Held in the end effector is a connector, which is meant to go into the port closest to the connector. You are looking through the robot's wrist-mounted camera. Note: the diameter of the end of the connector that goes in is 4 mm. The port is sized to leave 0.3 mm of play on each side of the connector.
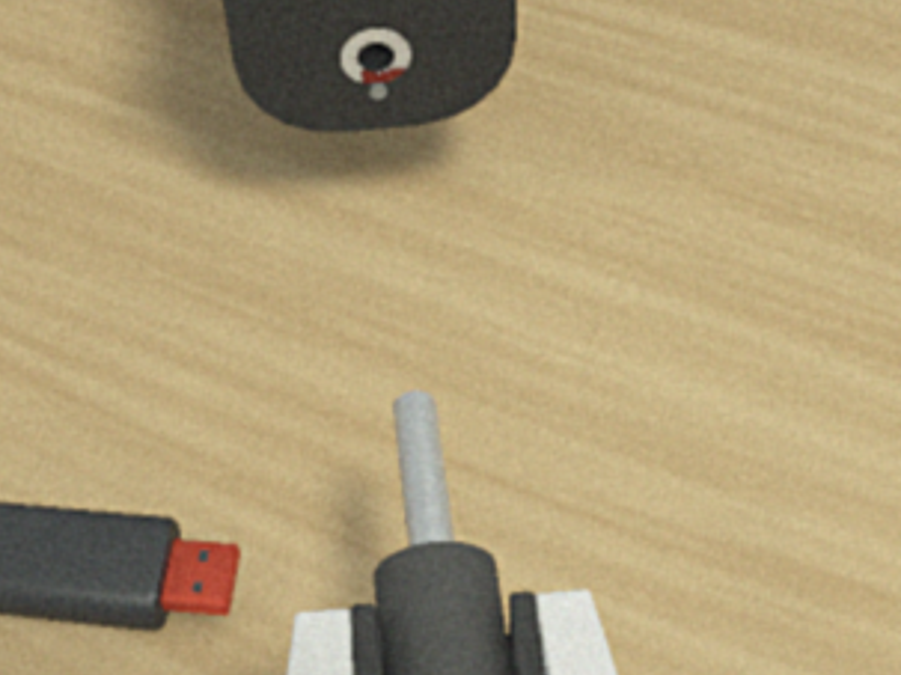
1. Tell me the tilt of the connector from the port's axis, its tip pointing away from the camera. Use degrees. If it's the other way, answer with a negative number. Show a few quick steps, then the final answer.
If it were straight, the connector would be seen about 54° from end-on
It's seen about 54° from end-on
Its back end leans 54 - 54 = 0°
So: 0
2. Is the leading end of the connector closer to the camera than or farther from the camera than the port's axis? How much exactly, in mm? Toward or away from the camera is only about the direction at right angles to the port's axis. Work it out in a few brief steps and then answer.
Tip at (413,399), port at (375,56)
Gap along the axis ≈ 49.1 mm
Pushed straight in, it lands at (376,60)
Its miss has a component of 3.8 px farther from the camera
Scale that way ≈ 6.67 px/mm
Offset = 3.8 / 6.67 = 0.6 mm
So: farther, 0.6 mm
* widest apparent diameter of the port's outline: 40 px
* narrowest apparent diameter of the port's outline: 31 px
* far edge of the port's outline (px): (377,72)
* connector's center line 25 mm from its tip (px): (444,647)
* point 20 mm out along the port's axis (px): (388,174)
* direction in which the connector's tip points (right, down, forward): [-0.15, -0.74, 0.65]
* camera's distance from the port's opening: 15.3 cm
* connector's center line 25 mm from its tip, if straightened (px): (445,647)
